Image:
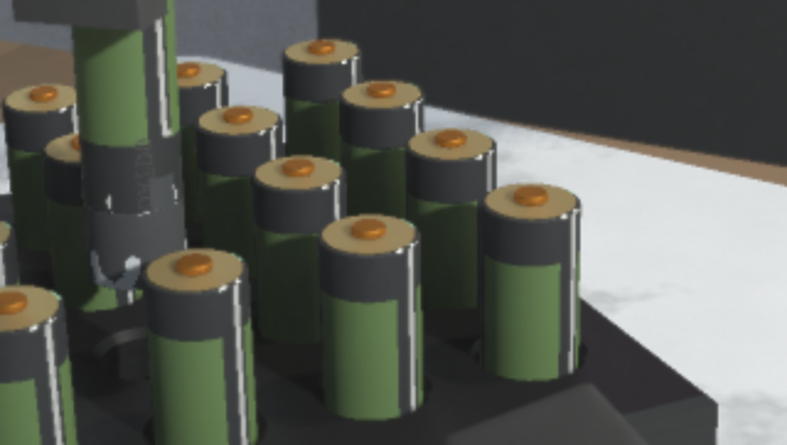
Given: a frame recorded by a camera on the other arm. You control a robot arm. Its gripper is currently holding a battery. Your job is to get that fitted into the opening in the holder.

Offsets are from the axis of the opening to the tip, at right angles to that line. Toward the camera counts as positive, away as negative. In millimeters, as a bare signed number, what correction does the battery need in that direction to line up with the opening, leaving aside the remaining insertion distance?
-5.1

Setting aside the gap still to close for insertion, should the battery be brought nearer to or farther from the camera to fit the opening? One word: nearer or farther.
farther
